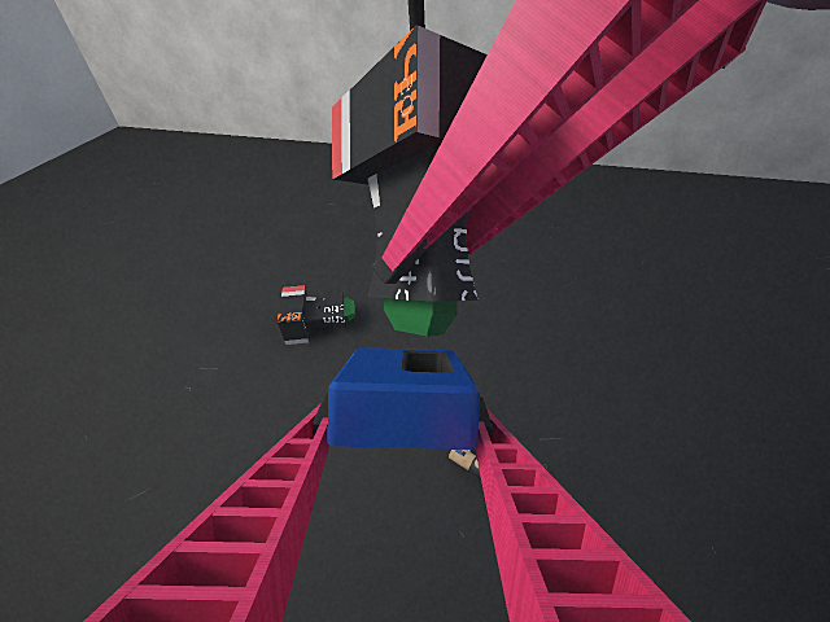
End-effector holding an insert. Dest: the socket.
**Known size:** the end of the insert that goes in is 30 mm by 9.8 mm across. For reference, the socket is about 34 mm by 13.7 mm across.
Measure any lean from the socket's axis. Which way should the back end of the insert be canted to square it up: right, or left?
It should be canted right.

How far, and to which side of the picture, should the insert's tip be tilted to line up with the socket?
2° to the left

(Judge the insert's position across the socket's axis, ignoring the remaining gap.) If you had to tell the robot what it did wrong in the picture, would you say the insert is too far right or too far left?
I'd say it's too far left.
